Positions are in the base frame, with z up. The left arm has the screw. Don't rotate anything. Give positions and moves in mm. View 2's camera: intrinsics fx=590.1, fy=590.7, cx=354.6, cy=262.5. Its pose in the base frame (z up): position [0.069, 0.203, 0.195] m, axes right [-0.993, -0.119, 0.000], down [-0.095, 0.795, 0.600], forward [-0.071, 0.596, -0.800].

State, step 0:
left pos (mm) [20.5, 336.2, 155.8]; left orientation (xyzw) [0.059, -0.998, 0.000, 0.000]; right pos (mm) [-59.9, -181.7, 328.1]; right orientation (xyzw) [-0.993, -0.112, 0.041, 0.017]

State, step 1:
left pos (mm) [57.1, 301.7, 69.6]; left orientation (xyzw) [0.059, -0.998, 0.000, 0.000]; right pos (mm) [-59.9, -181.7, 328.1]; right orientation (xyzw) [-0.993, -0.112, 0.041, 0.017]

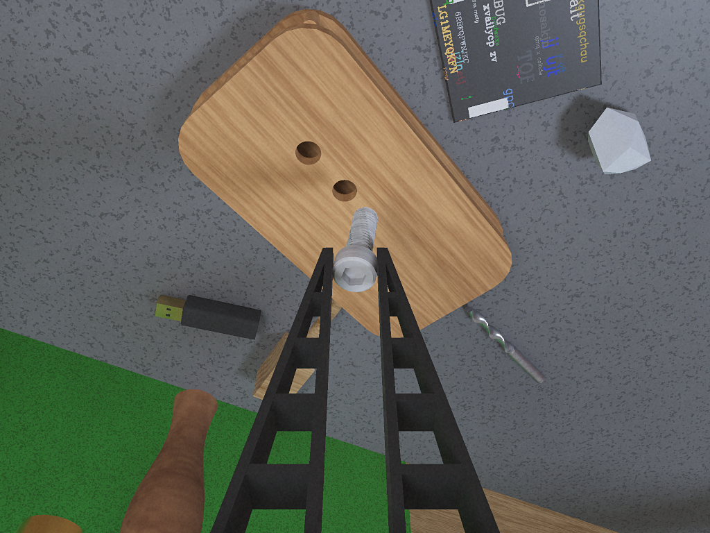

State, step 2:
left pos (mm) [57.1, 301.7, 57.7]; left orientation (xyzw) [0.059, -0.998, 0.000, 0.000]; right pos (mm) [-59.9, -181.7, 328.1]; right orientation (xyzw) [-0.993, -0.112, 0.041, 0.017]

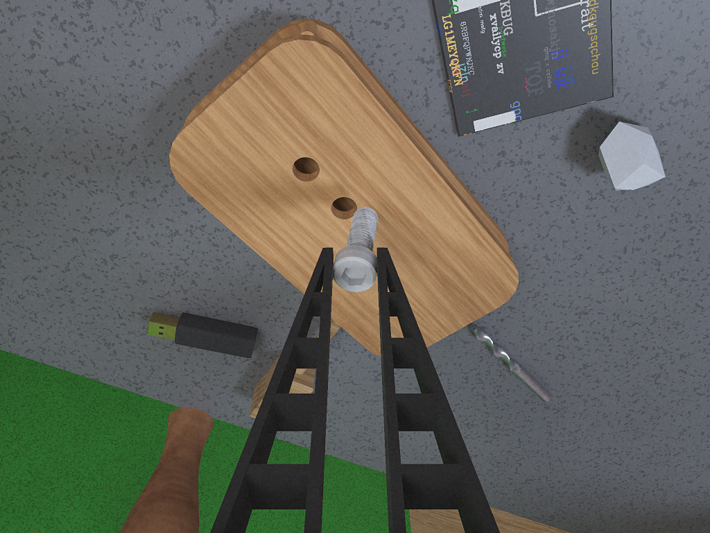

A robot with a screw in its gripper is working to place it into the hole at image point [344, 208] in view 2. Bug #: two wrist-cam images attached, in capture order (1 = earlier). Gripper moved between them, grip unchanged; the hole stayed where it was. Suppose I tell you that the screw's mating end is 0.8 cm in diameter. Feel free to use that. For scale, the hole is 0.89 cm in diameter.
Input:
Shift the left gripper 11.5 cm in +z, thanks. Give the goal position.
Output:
[57.1, 301.7, 172.7]
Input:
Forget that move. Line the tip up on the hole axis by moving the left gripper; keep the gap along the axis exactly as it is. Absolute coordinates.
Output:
[63.5, 308.1, 57.7]
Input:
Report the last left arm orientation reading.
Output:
[0.059, -0.998, 0.000, 0.000]
